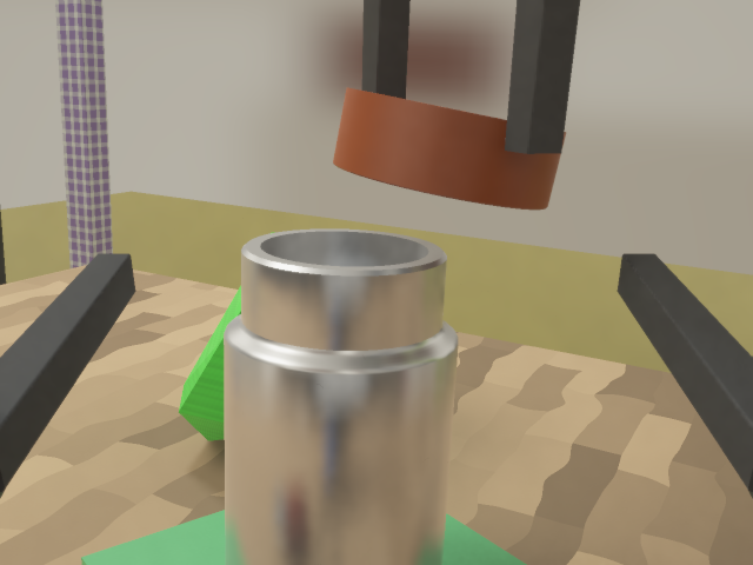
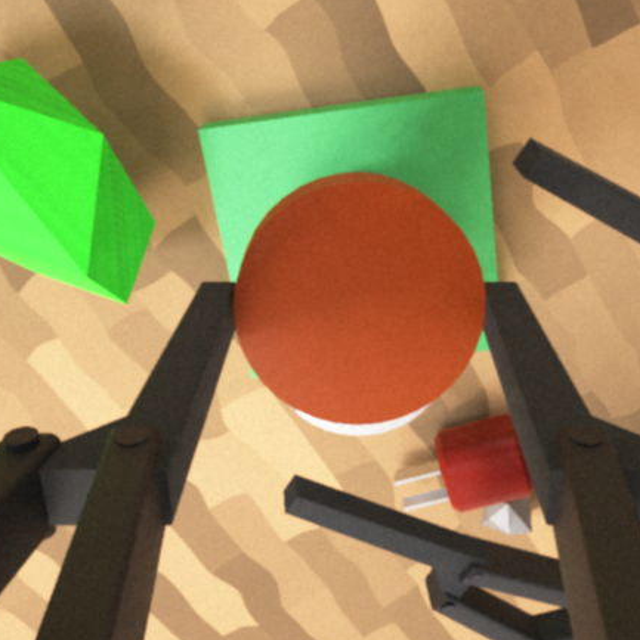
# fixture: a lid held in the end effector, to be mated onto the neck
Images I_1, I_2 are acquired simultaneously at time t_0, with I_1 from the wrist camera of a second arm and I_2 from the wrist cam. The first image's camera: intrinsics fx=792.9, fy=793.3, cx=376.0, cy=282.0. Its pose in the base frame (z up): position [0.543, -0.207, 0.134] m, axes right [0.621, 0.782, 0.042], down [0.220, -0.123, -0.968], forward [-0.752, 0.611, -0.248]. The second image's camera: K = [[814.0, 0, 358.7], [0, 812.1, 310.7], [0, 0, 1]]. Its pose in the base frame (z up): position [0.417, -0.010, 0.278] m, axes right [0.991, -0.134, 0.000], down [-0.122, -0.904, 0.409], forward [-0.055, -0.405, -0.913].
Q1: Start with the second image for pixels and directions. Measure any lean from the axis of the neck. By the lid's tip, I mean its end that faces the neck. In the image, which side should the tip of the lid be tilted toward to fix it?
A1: Right

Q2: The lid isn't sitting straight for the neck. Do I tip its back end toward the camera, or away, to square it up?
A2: Away

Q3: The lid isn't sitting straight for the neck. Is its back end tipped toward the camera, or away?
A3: Toward

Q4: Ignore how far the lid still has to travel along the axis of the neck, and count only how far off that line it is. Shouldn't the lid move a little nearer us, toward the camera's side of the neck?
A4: No

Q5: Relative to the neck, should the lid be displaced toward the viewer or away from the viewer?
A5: Away from the viewer

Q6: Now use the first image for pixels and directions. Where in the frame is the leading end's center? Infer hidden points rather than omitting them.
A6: (439, 184)

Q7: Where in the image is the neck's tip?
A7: (344, 247)

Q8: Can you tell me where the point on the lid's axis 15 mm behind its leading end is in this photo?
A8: (453, 120)

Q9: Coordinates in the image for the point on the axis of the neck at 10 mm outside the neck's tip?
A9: (346, 202)

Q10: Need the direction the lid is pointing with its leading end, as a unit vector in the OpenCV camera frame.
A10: [-0.19, 0.95, 0.23]

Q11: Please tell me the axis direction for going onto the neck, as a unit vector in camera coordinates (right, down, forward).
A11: [-0.04, 0.97, 0.25]

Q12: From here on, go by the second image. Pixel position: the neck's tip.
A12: (359, 360)

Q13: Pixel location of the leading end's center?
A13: (355, 287)

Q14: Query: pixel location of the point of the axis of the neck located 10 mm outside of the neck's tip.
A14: (359, 380)

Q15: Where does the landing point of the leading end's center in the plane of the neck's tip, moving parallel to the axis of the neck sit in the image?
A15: (355, 266)

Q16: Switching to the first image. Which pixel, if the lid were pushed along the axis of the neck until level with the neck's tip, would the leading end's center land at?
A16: (436, 239)

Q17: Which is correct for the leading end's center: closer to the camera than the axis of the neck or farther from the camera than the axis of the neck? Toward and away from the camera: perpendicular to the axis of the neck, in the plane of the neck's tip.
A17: farther

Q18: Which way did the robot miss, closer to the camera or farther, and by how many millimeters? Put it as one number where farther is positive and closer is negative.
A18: +14.2 mm
